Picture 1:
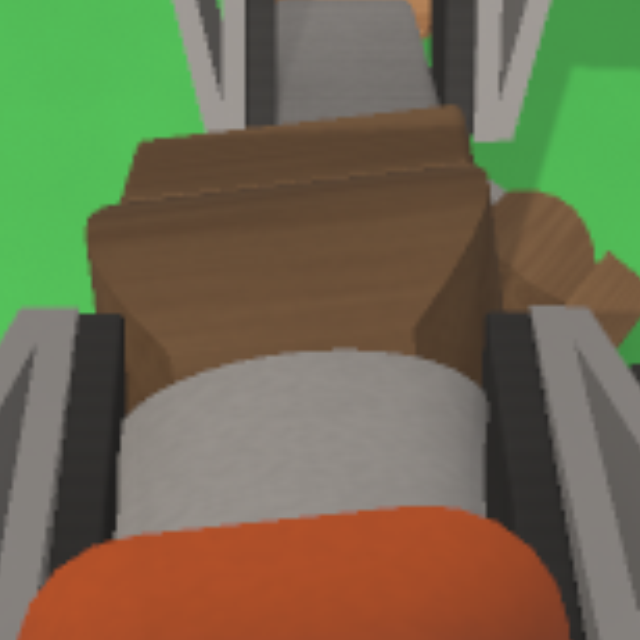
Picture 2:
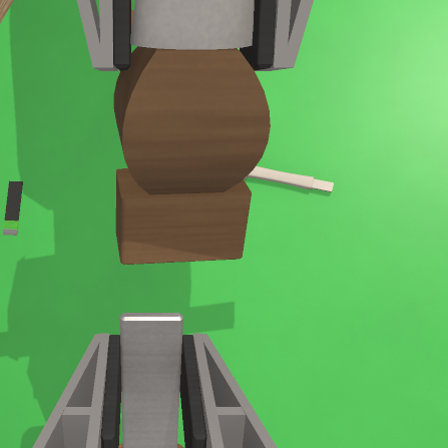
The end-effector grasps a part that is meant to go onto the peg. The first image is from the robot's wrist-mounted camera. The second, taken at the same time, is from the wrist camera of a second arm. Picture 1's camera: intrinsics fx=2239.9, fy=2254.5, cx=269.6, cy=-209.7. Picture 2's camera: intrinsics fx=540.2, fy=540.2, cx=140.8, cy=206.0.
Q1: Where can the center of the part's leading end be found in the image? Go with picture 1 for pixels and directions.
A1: (308, 203)
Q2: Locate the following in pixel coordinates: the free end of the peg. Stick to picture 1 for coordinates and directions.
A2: (363, 148)
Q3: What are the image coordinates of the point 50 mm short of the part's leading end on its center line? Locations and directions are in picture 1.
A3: (297, 587)
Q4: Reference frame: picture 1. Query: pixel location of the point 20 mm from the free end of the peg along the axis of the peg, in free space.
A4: (378, 248)
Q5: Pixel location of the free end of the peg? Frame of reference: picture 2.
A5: (151, 314)
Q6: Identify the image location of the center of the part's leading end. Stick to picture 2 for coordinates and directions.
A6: (177, 245)
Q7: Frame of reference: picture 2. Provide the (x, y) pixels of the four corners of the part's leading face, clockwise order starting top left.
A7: (115, 231), (227, 226), (243, 260), (120, 266)
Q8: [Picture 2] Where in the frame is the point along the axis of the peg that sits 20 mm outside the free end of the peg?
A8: (152, 224)
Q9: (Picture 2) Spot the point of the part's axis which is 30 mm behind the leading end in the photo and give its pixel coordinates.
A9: (189, 72)
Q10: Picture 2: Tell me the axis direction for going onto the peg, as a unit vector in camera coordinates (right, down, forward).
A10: [0.00, 0.88, 0.48]
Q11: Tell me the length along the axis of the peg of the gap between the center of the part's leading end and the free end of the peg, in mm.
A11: 16.8 mm
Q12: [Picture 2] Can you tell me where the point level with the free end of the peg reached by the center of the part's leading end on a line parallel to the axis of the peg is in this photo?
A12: (174, 320)
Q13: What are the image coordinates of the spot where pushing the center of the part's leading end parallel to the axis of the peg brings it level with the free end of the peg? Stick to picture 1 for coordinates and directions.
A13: (303, 124)
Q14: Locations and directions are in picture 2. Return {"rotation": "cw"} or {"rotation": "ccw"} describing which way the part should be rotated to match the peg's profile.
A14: {"rotation": "cw"}
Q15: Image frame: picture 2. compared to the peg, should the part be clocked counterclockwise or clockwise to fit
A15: clockwise
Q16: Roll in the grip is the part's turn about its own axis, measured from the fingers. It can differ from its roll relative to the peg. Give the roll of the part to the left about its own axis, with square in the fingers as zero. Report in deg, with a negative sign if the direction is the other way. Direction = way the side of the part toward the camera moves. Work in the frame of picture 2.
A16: -7
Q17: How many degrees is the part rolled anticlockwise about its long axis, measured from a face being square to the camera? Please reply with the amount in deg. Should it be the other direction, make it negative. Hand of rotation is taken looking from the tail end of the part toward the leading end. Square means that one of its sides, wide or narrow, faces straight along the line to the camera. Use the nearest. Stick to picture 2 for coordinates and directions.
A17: +13
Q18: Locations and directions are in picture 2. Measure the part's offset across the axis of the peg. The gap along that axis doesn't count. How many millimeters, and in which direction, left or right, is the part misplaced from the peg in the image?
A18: 4.3 mm, right
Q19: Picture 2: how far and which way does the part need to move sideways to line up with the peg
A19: 4.3 mm left
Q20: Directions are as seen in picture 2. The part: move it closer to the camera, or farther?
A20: Farther
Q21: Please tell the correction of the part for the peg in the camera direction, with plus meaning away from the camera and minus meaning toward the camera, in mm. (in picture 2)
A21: +1.5 mm
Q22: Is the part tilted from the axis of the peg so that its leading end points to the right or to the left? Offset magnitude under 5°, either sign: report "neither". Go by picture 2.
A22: neither
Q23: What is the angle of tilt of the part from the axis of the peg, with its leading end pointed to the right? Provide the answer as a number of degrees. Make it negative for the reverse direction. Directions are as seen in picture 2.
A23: -2
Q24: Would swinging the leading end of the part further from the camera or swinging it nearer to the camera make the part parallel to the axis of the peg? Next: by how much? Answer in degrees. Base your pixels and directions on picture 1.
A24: Nearer, 1°
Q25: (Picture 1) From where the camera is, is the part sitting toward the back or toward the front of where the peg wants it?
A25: front
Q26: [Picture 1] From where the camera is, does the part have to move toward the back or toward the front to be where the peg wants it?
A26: back
